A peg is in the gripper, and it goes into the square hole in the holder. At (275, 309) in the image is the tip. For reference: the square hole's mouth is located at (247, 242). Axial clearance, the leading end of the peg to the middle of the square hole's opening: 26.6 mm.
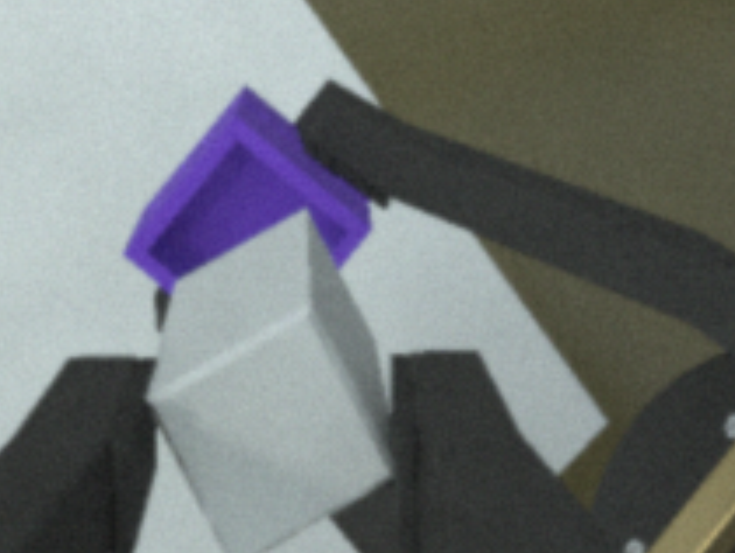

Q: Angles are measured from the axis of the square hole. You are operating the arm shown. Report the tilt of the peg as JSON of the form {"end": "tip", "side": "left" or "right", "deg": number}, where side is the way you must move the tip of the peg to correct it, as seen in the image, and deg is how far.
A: {"end": "tip", "side": "right", "deg": 2}
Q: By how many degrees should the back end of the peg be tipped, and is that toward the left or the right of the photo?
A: 2°, toward the left.
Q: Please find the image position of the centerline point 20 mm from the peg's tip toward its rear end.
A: (274, 368)
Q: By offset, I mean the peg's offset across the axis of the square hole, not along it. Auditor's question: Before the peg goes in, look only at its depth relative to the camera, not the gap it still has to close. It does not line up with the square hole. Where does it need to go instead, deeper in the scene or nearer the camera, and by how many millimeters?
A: Deeper in the scene, 1 mm
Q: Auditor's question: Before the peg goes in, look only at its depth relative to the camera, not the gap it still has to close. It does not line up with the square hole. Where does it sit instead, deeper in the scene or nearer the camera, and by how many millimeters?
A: Nearer the camera, 1 mm
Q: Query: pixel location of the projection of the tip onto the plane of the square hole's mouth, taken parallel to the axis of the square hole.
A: (284, 239)
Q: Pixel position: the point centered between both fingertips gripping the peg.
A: (274, 408)
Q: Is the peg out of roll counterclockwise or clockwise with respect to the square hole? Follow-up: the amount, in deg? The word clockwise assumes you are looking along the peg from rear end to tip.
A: 22° clockwise
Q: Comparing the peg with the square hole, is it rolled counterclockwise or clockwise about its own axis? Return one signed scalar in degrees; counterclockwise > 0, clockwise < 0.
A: -22
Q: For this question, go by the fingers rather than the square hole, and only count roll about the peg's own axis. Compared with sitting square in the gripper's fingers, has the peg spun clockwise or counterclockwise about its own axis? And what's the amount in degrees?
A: 28° counterclockwise
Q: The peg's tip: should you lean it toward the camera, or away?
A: toward
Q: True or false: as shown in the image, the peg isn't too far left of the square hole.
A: True
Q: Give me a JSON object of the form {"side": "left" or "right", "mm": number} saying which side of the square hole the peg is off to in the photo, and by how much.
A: {"side": "right", "mm": 6}
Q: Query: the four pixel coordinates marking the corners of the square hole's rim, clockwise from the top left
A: (237, 139), (348, 232), (257, 345), (145, 252)
